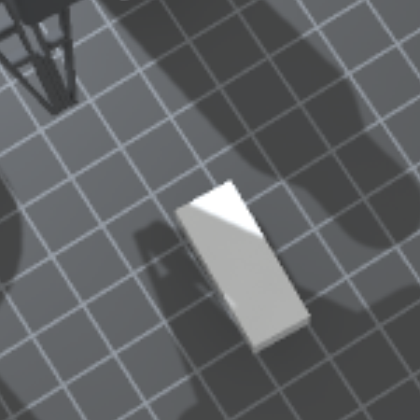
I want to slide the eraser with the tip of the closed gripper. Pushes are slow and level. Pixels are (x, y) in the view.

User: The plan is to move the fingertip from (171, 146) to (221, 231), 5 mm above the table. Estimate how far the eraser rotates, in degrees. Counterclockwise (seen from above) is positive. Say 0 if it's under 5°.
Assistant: 0
